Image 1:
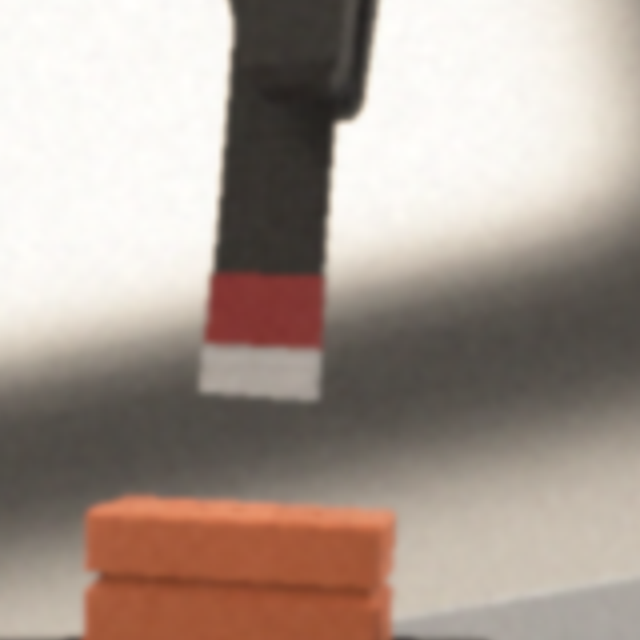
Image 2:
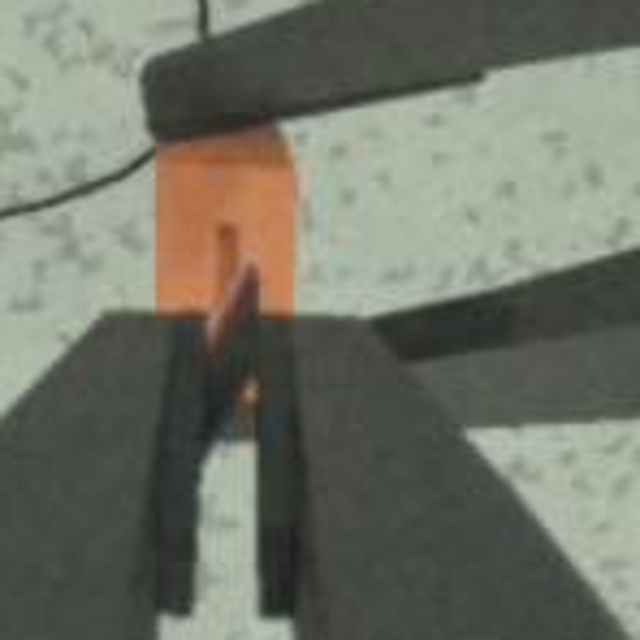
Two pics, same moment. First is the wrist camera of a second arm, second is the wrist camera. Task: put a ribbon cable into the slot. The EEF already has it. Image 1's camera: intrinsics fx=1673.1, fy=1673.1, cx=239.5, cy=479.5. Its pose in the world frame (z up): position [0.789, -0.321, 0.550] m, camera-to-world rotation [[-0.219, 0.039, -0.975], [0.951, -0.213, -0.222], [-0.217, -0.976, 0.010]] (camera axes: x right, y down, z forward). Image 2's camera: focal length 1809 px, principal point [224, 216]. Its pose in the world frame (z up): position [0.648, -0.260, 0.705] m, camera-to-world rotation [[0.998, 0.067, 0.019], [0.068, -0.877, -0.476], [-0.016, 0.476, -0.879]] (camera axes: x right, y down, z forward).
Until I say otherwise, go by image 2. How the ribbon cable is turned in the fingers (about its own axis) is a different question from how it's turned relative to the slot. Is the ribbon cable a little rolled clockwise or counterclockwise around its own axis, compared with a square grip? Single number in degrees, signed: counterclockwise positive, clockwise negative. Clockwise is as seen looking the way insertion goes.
-27

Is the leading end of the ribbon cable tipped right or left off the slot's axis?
right

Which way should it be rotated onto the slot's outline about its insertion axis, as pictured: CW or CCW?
CCW

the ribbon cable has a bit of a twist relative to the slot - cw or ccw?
cw

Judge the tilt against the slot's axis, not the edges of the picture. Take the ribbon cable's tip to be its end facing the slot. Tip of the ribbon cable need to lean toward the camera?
Yes

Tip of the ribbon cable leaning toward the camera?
No

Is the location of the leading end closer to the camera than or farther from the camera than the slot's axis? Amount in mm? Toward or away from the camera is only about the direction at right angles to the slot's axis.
closer, 1 mm
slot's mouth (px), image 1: [245, 510]
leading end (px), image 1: [257, 395]
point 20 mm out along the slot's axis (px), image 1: [254, 270]
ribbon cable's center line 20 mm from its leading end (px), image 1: [276, 155]
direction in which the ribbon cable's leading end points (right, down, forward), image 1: [-0.08, 1.00, 0.04]
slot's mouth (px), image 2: [225, 285]
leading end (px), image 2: [225, 307]
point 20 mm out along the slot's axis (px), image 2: [231, 346]
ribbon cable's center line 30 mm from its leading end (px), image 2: [221, 399]
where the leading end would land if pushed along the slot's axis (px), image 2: [222, 280]
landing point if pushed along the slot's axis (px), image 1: [253, 510]
